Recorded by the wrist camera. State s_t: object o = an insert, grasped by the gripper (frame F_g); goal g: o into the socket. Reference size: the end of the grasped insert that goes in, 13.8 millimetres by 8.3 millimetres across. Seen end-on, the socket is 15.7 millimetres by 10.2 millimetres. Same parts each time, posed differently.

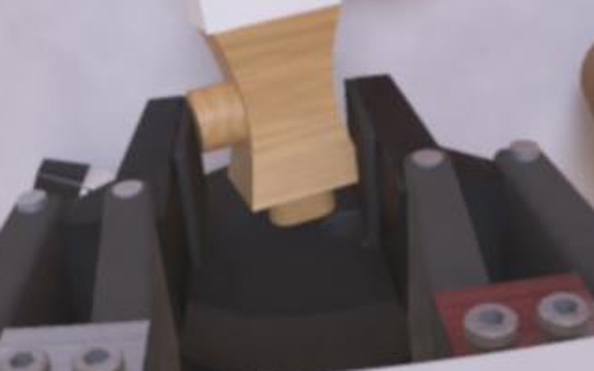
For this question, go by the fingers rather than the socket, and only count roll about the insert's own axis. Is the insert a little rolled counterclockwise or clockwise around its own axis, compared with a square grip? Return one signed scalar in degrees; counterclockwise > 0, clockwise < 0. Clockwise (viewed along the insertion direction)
13
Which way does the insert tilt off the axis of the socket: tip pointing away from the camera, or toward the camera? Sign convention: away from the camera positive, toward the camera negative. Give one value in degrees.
-6
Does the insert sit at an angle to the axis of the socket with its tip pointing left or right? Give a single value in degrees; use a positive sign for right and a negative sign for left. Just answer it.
6
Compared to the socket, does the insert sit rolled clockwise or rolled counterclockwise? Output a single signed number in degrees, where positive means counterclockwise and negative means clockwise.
14
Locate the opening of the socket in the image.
(361, 223)
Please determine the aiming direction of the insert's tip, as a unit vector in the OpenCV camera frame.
[0.21, 0.94, 0.28]
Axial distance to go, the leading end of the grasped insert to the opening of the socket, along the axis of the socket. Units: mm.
4.6 mm

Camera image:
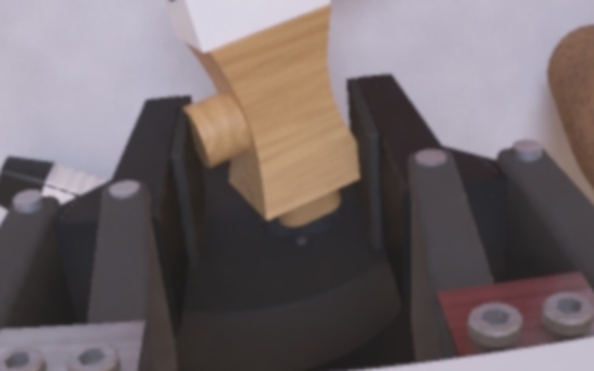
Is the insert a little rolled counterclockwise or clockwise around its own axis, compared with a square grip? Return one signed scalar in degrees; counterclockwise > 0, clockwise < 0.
19
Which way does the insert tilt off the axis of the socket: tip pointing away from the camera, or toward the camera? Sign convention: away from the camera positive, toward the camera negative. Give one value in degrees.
-1
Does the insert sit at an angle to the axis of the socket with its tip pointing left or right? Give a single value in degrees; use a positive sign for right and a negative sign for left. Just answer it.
11
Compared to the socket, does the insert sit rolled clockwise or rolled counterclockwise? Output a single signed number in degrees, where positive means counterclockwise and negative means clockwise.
19
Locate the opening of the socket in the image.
(298, 220)
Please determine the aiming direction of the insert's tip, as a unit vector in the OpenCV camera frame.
[0.30, 0.89, 0.35]
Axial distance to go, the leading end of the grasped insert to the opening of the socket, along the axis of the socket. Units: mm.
2.1 mm

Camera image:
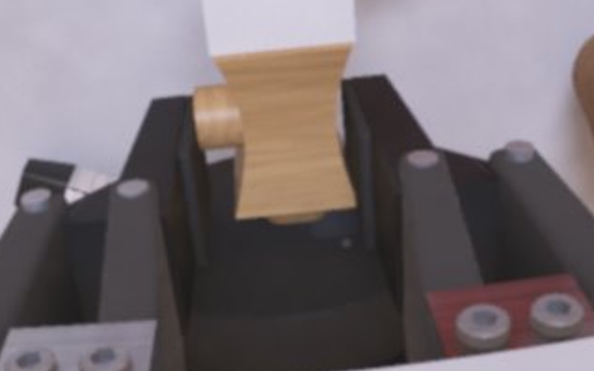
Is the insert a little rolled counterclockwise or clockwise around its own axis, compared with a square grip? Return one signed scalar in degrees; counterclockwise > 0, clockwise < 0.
0
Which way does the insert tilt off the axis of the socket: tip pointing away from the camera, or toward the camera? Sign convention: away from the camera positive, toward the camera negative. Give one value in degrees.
8
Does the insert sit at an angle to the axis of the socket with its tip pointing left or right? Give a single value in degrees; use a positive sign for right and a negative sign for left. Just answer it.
-1
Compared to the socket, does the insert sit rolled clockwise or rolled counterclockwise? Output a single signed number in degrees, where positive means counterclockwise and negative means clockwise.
0
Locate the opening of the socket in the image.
(341, 221)
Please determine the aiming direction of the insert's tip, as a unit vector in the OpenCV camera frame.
[0.12, 0.85, 0.51]
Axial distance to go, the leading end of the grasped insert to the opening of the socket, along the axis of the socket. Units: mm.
0.9 mm

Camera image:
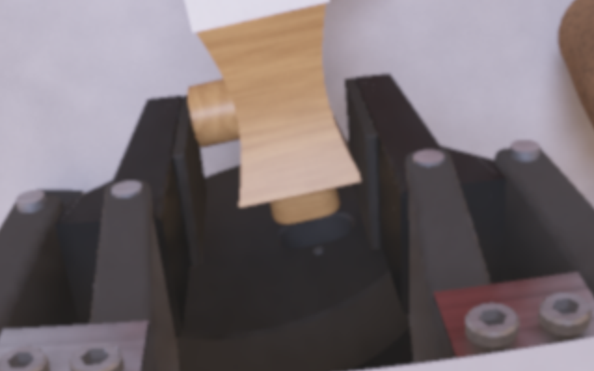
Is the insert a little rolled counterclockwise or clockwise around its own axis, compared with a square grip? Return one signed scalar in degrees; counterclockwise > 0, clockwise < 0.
-1
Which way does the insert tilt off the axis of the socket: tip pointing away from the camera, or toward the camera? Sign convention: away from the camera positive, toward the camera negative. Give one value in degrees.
-9
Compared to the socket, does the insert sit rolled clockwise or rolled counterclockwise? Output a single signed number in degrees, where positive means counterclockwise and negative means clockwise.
0
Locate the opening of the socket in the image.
(315, 229)
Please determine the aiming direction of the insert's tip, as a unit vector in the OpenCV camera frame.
[0.23, 0.94, 0.24]
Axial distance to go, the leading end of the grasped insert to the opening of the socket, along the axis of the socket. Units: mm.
6.2 mm

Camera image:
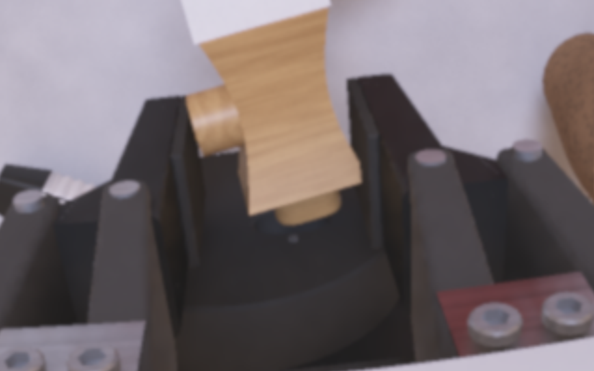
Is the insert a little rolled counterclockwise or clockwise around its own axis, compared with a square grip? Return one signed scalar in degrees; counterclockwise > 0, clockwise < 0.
6
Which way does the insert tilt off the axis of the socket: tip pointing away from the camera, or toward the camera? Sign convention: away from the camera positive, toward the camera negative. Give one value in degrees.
-2
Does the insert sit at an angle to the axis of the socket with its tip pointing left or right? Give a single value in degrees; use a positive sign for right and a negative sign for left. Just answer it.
9
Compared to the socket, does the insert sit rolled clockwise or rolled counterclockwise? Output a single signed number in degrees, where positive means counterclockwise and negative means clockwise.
6
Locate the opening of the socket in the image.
(291, 219)
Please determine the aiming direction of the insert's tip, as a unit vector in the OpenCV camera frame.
[0.27, 0.91, 0.31]
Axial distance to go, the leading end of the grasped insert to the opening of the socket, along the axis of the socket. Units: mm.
2.2 mm

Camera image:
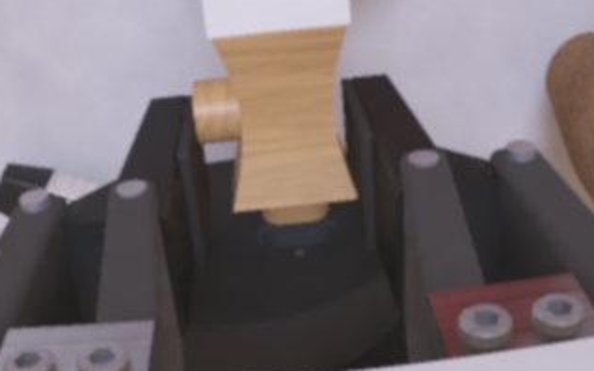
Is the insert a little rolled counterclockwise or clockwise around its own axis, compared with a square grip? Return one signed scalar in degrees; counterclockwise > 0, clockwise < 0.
0
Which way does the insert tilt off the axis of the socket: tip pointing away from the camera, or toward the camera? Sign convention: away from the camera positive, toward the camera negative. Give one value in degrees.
0
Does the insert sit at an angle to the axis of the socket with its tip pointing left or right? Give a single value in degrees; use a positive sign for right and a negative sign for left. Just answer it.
0
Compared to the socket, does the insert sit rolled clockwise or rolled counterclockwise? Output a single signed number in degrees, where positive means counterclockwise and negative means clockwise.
0
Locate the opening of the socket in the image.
(297, 231)
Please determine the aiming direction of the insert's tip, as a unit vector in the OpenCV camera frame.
[0.12, 0.91, 0.39]
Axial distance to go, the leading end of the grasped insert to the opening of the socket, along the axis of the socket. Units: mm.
4.4 mm

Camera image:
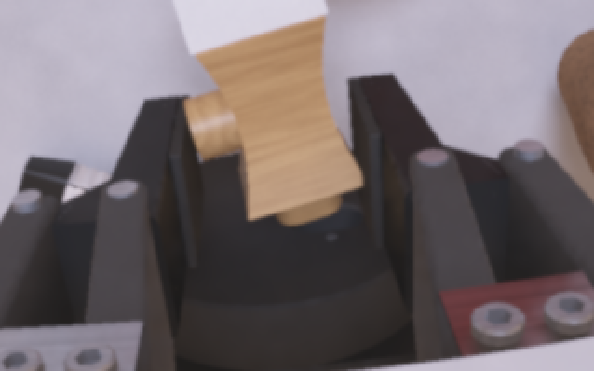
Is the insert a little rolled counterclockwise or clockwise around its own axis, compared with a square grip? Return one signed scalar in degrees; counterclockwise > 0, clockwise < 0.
4
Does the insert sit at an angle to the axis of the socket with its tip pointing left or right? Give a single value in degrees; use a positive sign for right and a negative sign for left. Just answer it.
10
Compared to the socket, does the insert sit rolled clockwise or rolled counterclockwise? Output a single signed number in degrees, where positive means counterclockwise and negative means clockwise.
4
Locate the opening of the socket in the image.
(326, 217)
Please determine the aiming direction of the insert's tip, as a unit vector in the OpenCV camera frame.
[0.29, 0.88, 0.37]
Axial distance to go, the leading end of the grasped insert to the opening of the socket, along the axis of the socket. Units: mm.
5.3 mm
